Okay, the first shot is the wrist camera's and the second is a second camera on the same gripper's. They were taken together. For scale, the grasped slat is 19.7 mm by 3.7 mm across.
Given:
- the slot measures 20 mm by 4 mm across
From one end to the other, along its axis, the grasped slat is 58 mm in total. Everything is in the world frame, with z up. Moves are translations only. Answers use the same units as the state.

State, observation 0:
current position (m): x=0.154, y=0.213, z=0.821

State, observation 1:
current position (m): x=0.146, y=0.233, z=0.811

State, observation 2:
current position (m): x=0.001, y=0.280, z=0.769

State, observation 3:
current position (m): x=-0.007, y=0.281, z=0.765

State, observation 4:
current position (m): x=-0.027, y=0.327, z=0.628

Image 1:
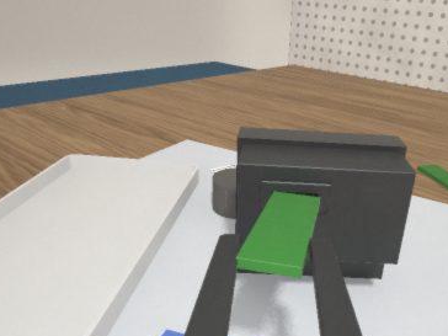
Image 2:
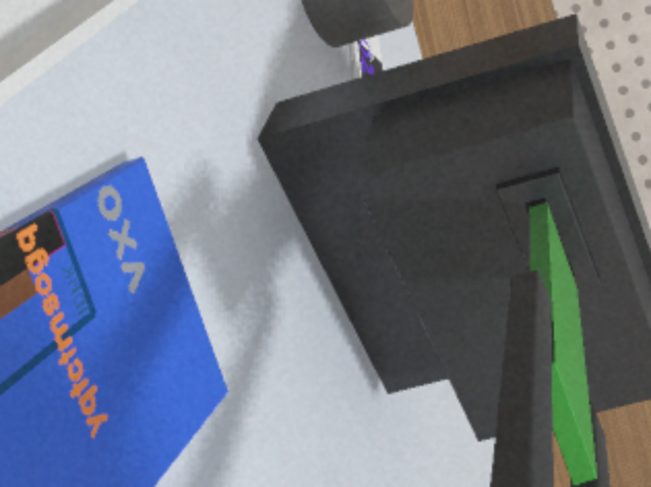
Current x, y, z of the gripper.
x=-0.027, y=0.327, z=0.628
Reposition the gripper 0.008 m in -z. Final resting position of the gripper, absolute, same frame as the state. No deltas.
x=-0.027, y=0.327, z=0.620
